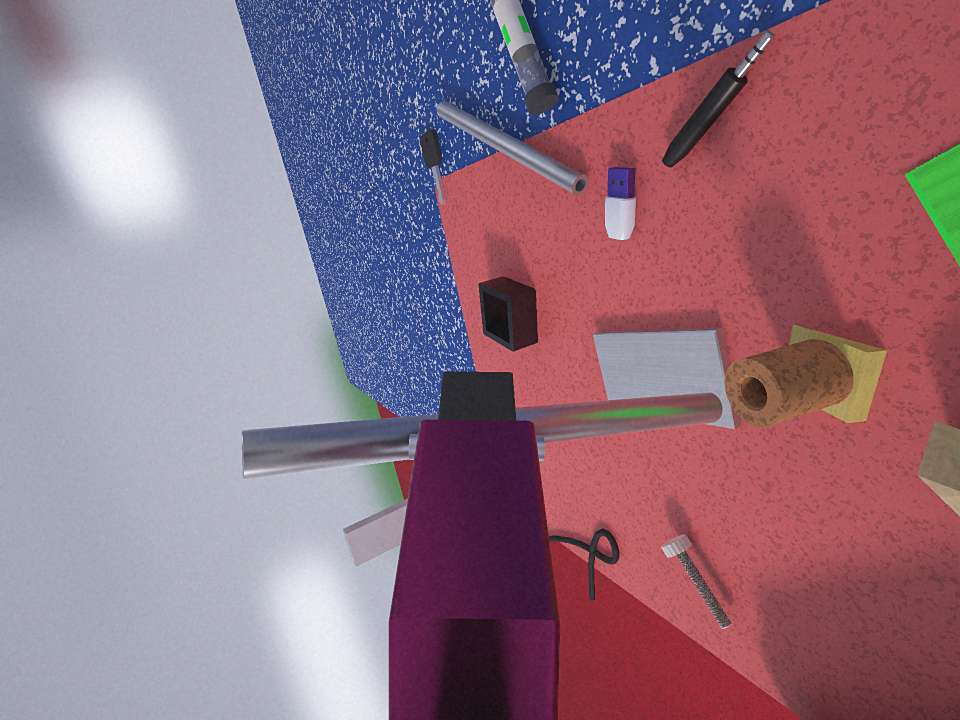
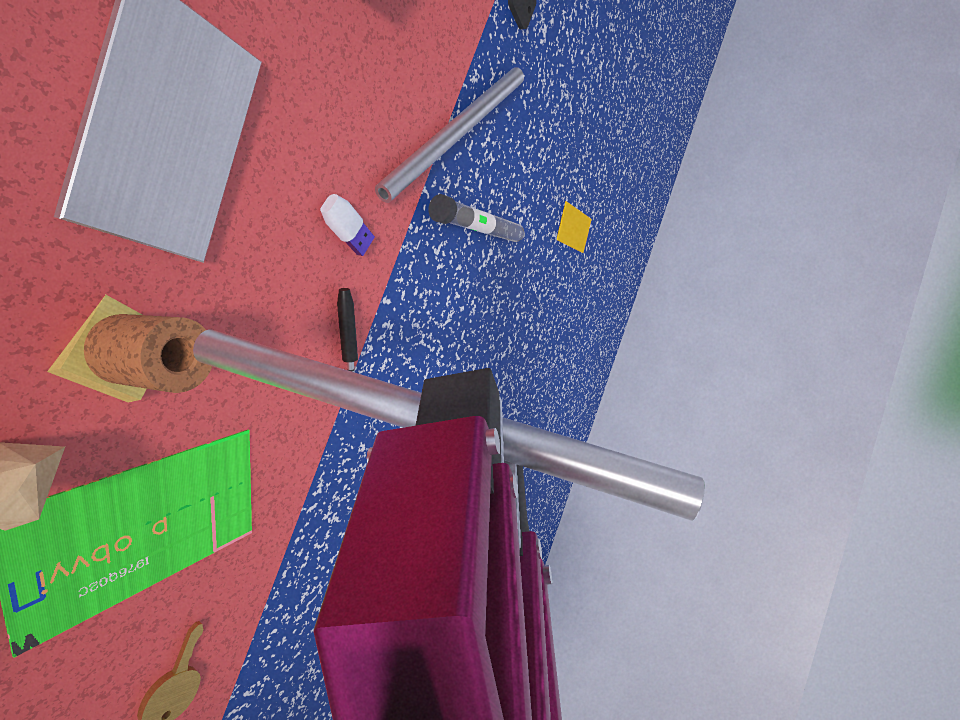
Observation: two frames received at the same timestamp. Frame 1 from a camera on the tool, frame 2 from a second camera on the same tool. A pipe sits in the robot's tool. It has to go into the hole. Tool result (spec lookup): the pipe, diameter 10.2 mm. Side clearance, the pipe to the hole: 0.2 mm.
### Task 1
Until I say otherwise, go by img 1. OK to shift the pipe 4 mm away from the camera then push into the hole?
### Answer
No. That move goes the wrong way. Swing the pipe's tail end 7.8 degrees down in the image and 13.6 degrees away from the camera, pivoting on its leading end. Move the pipe 4 mm toward the camera. Then push it straight in.
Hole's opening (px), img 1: (751, 392)
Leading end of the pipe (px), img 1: (709, 407)
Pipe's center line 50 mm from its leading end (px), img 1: (586, 419)
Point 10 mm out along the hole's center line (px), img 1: (727, 400)
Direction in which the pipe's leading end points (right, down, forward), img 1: [0.90, -0.03, 0.43]
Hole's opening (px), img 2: (180, 355)
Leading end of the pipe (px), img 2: (207, 346)
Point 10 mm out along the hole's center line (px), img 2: (201, 357)
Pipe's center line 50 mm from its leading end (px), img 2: (357, 392)
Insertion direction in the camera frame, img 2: [-0.90, -0.07, 0.42]
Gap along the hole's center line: 14 mm
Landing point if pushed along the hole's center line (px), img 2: (176, 343)
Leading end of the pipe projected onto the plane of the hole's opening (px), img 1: (744, 396)
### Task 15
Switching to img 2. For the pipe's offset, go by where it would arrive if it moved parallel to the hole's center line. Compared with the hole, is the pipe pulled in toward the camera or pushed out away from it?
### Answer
Pulled in
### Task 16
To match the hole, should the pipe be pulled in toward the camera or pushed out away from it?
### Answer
Pushed out
